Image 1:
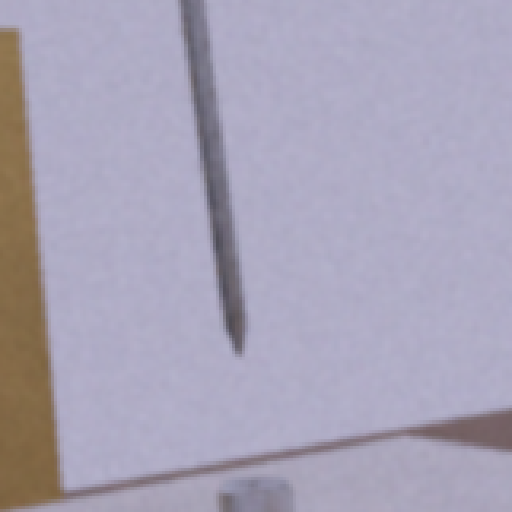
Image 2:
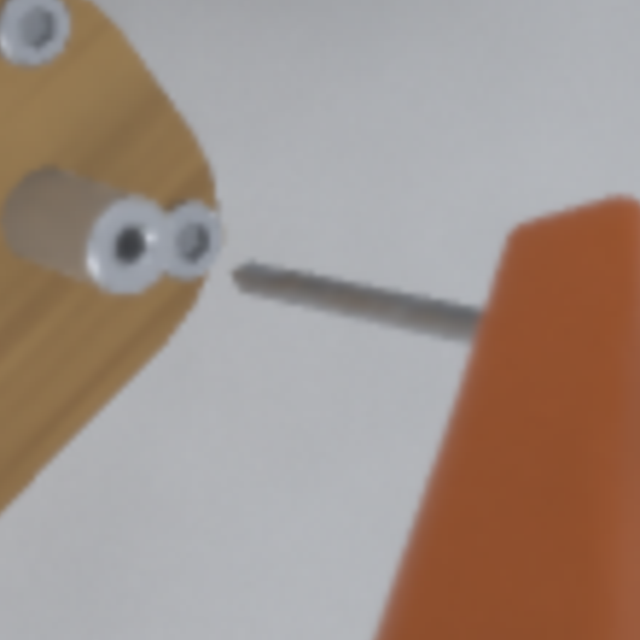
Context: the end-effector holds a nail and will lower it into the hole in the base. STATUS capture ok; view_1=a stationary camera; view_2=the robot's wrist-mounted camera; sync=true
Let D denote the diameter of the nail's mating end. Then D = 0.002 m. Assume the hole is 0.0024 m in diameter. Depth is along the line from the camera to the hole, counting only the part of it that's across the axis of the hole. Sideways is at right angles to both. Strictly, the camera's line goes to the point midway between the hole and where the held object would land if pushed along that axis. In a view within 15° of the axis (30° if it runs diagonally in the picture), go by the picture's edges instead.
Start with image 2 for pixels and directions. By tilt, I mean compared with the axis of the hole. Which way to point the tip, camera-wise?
Toward the camera.
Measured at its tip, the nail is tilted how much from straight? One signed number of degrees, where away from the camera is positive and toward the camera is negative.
+12.9°
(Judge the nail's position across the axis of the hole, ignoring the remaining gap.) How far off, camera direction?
1 mm too far from the camera.
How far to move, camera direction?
1 mm toward the camera.
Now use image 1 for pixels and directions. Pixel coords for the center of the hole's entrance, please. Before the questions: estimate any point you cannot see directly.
[254, 482]
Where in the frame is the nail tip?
[240, 356]
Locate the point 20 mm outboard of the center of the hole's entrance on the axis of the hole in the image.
[237, 259]
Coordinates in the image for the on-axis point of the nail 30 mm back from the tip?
[194, 23]
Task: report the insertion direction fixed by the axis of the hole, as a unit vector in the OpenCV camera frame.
[0.04, 0.97, 0.25]
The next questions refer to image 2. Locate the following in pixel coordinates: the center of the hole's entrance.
[133, 246]
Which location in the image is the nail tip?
[232, 274]
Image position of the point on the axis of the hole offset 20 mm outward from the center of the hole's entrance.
[291, 303]
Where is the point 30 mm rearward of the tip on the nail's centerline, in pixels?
[418, 314]
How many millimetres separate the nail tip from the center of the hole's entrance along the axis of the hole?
11 mm
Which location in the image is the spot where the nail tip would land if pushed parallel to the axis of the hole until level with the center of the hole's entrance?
[146, 244]
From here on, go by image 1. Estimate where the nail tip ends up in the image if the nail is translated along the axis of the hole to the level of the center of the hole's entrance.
[249, 481]
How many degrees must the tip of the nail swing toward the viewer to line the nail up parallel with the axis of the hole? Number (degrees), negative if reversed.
12.7
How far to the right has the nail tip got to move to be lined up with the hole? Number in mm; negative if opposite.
0
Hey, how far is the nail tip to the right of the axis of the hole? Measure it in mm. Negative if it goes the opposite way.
0
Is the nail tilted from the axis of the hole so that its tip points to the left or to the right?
Right
